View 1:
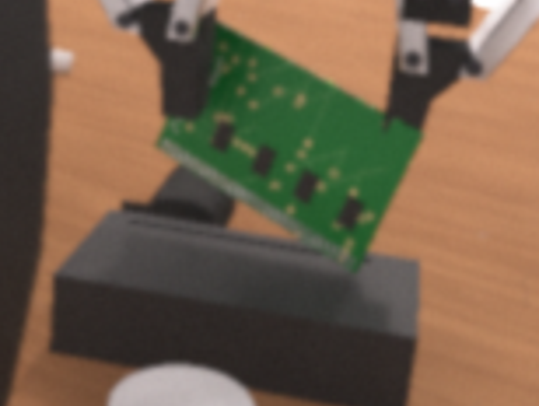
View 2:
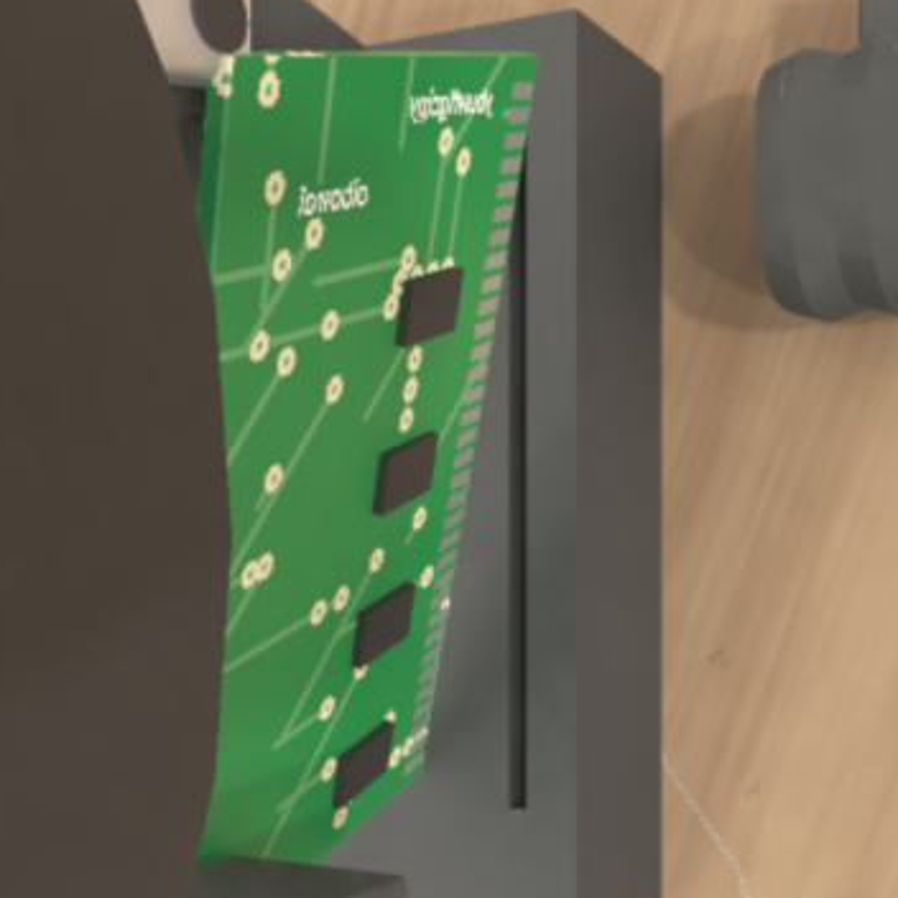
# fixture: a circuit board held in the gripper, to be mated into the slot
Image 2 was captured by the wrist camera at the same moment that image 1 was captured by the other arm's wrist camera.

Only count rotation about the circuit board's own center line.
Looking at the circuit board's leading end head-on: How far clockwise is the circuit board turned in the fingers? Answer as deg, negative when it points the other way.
-19
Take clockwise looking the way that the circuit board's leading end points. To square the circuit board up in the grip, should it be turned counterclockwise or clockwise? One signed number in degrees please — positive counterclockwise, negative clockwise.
19
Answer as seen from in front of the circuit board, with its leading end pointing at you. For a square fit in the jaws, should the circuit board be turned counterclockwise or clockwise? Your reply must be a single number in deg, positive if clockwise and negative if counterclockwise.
19
